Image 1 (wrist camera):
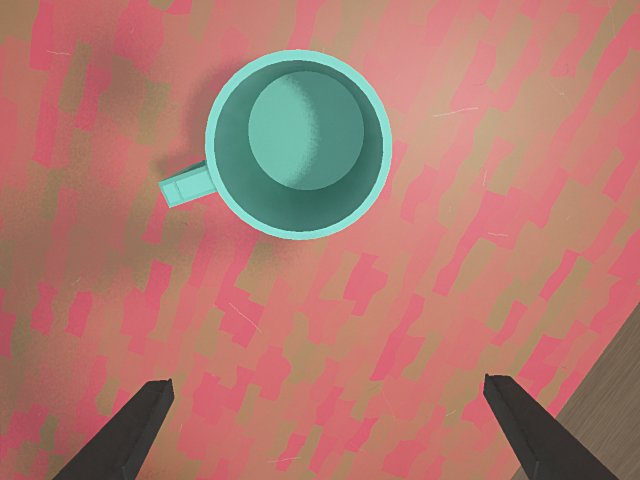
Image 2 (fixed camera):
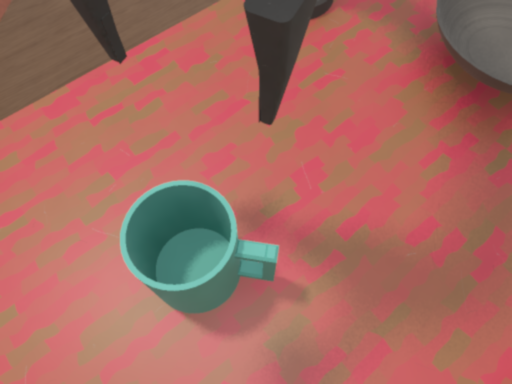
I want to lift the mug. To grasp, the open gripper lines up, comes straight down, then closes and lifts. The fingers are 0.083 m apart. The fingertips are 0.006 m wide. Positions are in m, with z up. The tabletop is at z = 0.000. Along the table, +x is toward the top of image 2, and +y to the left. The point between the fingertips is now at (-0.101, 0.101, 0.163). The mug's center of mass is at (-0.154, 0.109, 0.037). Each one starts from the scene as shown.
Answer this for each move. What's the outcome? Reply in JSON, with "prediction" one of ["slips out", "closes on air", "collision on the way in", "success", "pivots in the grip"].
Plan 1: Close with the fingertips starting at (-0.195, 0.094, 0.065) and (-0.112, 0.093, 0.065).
{"prediction": "success"}
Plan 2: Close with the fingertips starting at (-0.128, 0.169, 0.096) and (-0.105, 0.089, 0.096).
{"prediction": "closes on air"}
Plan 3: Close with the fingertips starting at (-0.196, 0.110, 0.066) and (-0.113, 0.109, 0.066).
{"prediction": "success"}
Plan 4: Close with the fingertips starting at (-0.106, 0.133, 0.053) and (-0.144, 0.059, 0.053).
{"prediction": "slips out"}
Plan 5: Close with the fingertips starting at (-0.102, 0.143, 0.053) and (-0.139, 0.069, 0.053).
{"prediction": "slips out"}
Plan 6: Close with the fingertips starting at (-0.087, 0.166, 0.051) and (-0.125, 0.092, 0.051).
{"prediction": "collision on the way in"}
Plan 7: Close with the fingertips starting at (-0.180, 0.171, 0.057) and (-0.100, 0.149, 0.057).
{"prediction": "closes on air"}
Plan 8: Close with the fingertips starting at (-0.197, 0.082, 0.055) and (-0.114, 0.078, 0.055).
{"prediction": "success"}
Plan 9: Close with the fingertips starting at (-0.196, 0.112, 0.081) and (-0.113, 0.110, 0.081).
{"prediction": "success"}
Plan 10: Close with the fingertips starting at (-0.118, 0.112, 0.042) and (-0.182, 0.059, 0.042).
{"prediction": "collision on the way in"}
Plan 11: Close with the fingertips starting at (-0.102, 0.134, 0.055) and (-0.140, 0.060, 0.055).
{"prediction": "slips out"}
